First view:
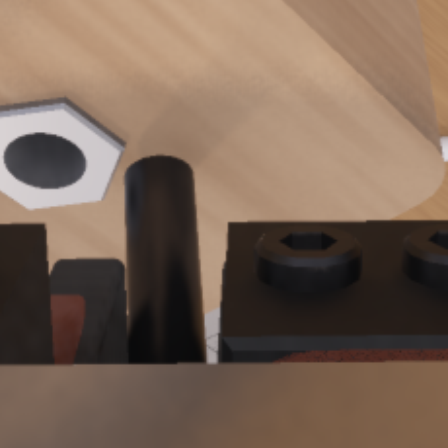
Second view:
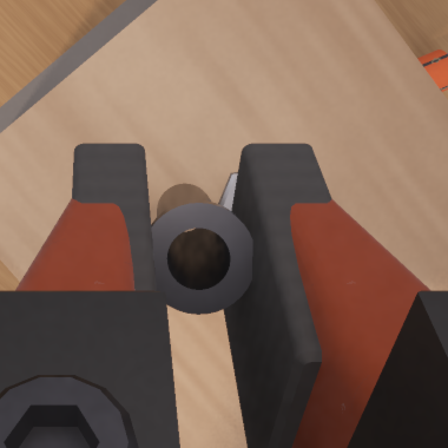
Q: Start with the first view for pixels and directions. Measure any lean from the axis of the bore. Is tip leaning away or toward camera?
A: toward
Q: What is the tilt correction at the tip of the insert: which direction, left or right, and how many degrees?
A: Right, 6°
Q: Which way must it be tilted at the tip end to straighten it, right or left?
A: right
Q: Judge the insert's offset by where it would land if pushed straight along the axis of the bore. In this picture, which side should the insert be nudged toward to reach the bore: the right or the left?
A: It should be nudged toward the left.
